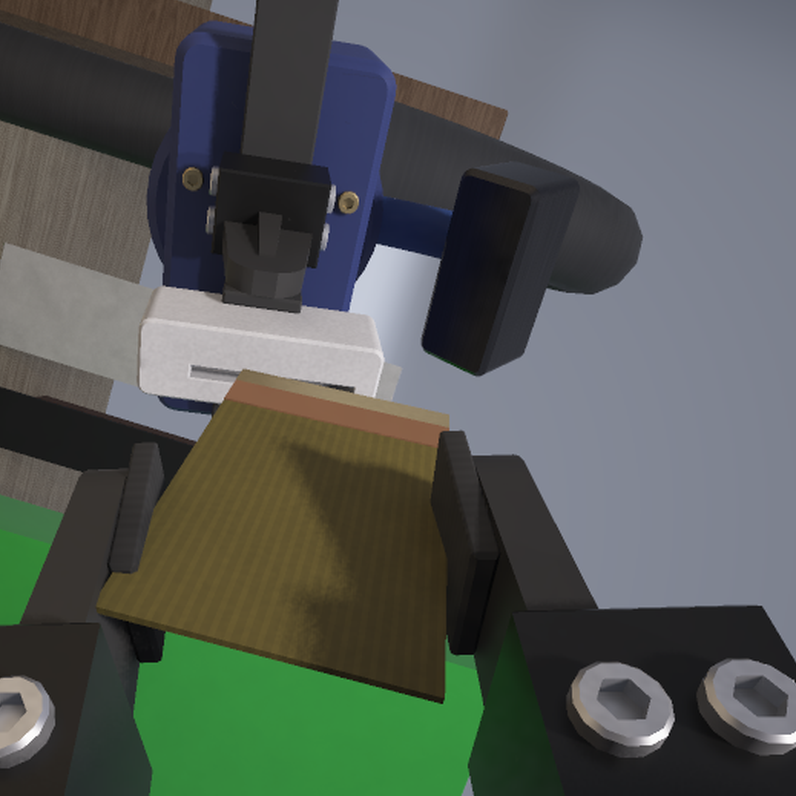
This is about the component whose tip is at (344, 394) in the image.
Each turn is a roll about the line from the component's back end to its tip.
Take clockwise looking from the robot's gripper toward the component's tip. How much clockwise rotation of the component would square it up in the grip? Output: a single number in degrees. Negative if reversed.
-11
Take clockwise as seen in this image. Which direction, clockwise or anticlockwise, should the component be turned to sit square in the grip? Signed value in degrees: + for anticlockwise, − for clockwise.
+11
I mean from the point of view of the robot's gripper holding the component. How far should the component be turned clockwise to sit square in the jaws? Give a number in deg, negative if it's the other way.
-11
